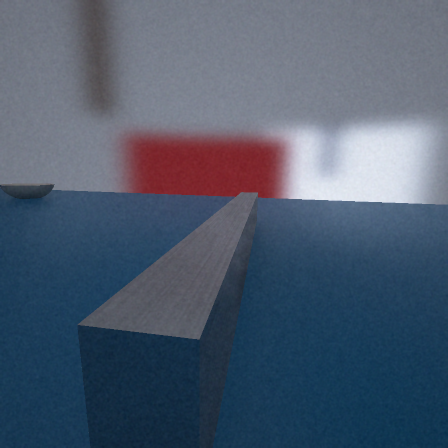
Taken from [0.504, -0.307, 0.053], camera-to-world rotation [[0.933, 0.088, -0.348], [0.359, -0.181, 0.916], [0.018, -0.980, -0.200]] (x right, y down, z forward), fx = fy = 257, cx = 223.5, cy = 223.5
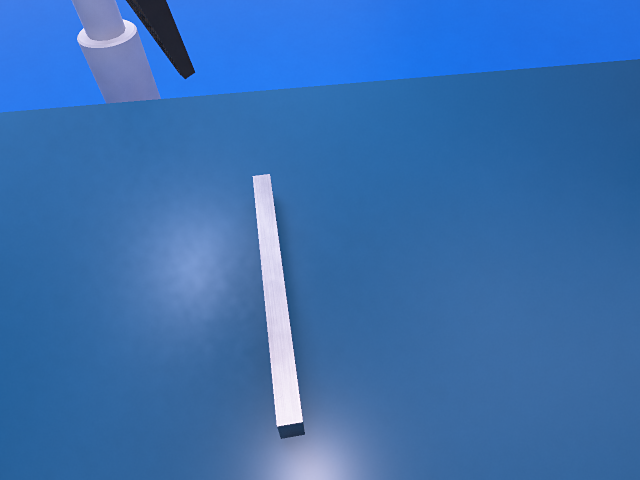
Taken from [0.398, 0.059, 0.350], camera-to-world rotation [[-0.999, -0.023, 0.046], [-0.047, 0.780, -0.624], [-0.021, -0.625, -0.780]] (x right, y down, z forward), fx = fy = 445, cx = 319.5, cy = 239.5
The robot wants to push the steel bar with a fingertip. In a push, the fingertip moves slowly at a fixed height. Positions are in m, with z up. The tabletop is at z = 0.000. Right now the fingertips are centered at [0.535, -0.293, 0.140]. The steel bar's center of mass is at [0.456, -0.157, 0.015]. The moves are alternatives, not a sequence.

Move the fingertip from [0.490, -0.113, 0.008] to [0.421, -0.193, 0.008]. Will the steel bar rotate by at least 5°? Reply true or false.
true

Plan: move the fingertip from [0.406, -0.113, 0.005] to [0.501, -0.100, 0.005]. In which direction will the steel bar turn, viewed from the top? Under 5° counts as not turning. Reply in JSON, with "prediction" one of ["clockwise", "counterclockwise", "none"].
{"prediction": "clockwise"}

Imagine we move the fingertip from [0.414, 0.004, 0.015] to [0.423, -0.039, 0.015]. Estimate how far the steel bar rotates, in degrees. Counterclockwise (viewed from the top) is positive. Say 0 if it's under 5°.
0
